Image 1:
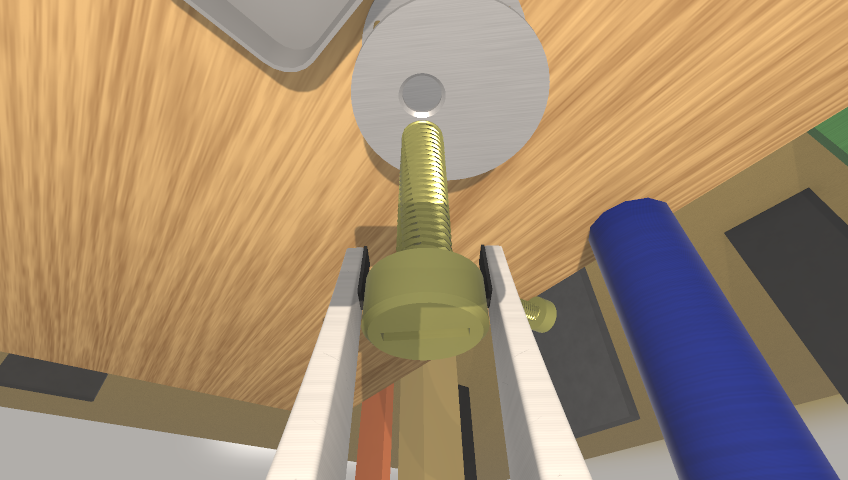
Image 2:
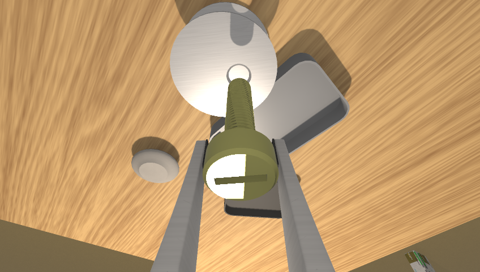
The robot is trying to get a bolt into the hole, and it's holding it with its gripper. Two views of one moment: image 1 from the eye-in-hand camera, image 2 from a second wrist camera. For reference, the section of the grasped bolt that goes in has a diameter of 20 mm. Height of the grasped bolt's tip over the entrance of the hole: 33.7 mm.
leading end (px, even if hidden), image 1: (422, 138)
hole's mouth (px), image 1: (422, 96)
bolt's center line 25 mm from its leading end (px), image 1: (422, 171)
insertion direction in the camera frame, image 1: [-0.01, -0.74, 0.67]
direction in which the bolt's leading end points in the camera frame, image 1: [-0.01, -0.74, 0.67]
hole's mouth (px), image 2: (238, 76)
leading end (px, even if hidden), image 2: (239, 88)
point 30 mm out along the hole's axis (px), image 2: (239, 89)
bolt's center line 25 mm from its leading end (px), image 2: (239, 102)
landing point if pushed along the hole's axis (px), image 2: (239, 73)
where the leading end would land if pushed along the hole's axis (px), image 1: (421, 101)

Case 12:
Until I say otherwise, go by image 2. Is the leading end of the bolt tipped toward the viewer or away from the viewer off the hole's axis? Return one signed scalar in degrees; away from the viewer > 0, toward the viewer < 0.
0

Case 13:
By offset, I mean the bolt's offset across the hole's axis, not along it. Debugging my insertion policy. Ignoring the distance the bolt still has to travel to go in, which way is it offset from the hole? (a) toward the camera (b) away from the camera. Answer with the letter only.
a

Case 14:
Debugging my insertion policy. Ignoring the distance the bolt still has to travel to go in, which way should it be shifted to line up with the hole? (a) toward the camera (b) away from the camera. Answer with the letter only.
b
